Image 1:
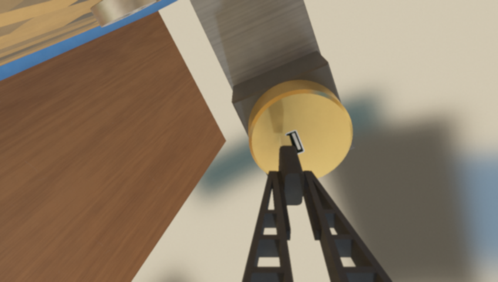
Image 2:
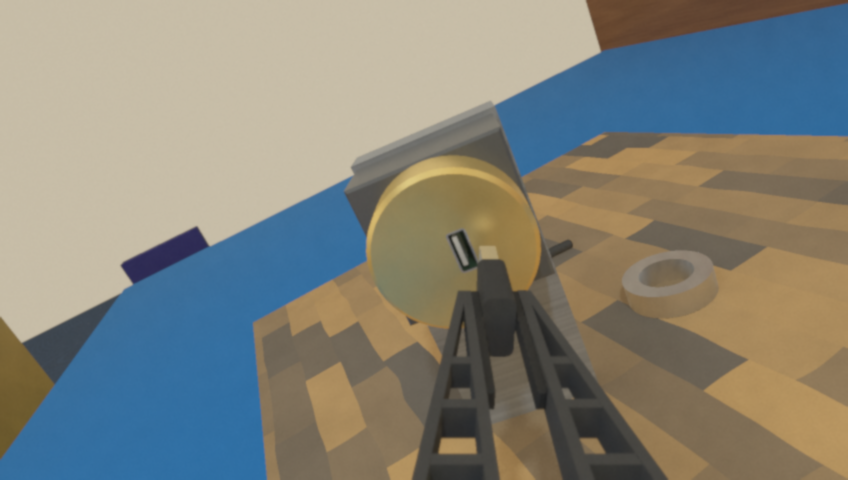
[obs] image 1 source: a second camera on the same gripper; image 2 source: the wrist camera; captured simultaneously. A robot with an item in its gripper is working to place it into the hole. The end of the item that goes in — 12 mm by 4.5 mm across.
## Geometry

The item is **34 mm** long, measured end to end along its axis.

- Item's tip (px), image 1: [283, 146]
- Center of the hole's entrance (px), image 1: [295, 142]
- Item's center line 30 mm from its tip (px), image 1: [292, 183]
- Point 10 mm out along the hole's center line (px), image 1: [298, 152]
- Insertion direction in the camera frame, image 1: [-0.02, -0.46, 0.89]
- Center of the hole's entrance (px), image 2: [463, 251]
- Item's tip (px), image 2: [486, 265]
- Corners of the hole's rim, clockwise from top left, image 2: [447, 235], [463, 229], [478, 266], [463, 272]
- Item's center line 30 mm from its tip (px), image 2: [497, 318]
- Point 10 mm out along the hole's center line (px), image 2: [464, 264]
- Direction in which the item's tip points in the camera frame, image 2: [0.03, -0.36, 0.93]
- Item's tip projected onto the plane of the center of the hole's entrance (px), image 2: [484, 256]
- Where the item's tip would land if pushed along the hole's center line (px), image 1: [282, 140]
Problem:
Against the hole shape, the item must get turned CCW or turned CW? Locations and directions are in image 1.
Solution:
CCW
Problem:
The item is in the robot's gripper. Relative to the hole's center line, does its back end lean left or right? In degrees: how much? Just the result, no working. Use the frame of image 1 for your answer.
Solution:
0 degrees
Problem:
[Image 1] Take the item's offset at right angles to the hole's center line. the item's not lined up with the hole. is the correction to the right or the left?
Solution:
to the right
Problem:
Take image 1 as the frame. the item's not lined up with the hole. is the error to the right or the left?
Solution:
to the left
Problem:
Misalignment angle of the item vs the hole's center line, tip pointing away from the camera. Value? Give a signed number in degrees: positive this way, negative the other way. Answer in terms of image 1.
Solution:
0
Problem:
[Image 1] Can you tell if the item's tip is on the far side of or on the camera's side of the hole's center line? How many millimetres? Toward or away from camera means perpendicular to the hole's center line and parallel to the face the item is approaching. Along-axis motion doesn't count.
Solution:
Camera's side, 3.3 mm
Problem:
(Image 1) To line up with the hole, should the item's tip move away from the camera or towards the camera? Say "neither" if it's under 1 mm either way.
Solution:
Away
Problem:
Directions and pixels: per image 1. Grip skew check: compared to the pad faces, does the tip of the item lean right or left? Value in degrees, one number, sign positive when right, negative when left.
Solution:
-1
